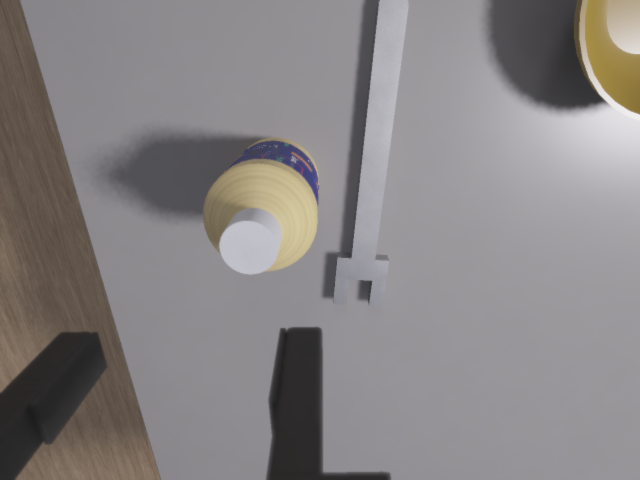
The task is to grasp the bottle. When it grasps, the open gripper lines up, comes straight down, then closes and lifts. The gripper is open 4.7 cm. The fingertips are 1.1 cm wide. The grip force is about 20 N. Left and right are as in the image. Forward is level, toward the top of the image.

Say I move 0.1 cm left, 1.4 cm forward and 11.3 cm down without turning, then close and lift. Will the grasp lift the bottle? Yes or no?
No
